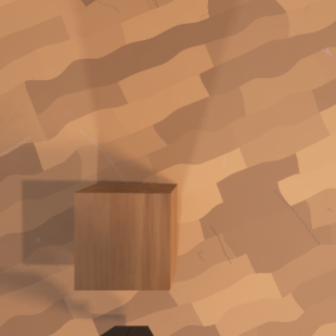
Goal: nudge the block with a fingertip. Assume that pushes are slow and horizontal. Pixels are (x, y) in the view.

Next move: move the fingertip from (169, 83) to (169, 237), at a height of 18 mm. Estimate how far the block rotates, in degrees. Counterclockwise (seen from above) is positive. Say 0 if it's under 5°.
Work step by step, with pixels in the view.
In the view, it goes mostly down.
The center of mass is at (130, 232). Projected to the push's height, it's at (127, 235).
The push's line passes right of the center of mass.
Pushing down, right of the center of mass, turns it clockwise.
Answer: -25
